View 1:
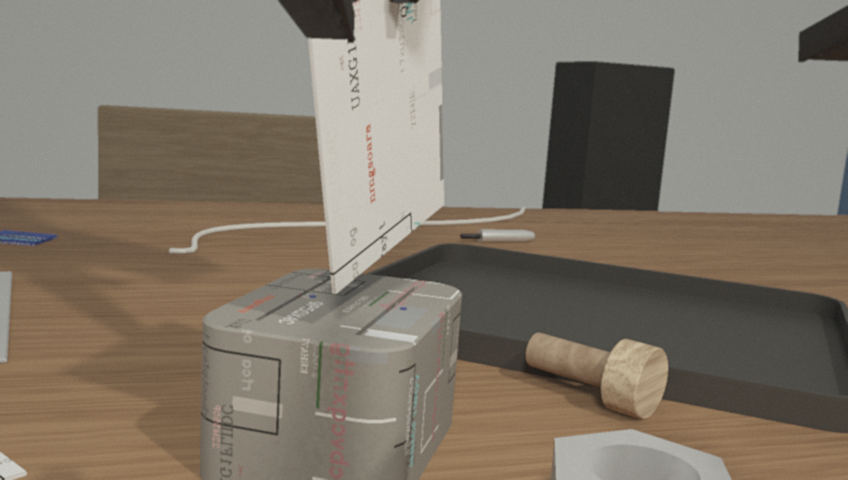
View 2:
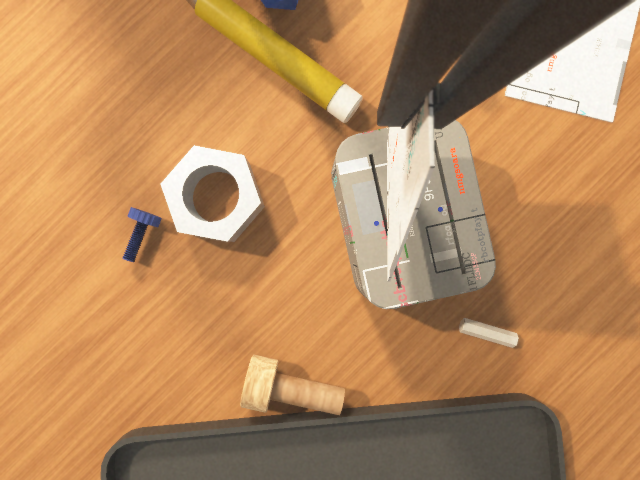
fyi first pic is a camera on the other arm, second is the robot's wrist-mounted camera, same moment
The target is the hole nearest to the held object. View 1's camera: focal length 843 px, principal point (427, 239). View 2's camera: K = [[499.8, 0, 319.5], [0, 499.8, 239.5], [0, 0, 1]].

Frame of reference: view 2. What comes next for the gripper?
Tilt the held object's tail end 3 degrees right and 18 degrees down in the image, pivoting on its tip. Roll it 15 degrees counterclockwise, as seen from its tail end. Shift the held object 0.17 cm right and 0.34 cm down in the image. Then slide it straight in.
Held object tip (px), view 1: (393, 245)
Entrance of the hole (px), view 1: (390, 307)
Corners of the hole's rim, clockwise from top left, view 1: (354, 333), (413, 286), (418, 286), (360, 334)
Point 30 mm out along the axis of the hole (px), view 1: (396, 197)
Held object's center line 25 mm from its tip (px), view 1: (388, 157)
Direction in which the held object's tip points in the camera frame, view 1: [0.03, 0.88, 0.47]
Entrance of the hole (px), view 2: (385, 221)
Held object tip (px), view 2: (388, 209)
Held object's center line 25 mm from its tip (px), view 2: (395, 178)
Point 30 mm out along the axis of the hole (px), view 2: (398, 216)
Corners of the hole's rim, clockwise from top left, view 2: (369, 156), (373, 156), (401, 285), (398, 286)
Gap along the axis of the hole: 1.78 cm
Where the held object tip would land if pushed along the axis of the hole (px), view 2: (381, 212)
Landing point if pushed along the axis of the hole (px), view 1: (389, 311)
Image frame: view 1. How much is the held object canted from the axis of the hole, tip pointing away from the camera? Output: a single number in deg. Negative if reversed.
+18
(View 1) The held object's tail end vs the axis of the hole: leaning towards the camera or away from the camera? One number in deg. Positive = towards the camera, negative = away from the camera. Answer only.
+18
